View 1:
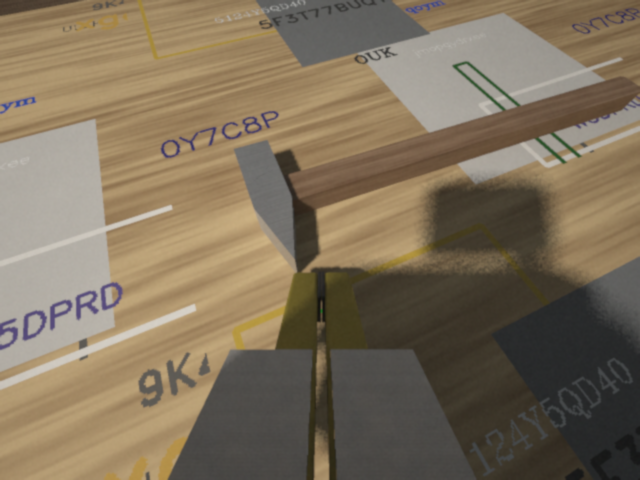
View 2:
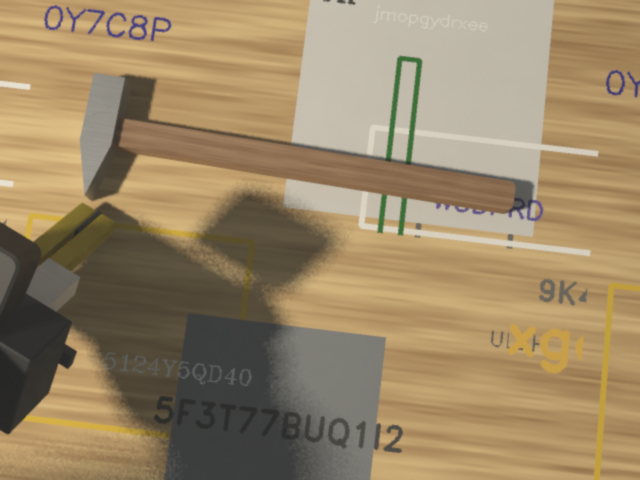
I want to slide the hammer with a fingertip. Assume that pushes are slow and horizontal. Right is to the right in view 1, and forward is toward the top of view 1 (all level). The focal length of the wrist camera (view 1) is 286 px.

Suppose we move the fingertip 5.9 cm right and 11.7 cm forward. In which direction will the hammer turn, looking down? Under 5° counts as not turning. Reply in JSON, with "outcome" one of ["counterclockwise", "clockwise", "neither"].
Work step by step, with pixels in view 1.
The push goes from (321, 282) to (409, 116).
In view 1, it goes mostly up.
The center of mass is at (309, 184).
The push's line passes right of the center of mass.
Pushing up, right of the center of mass, turns it counterclockwise.
Answer: {"outcome": "counterclockwise"}
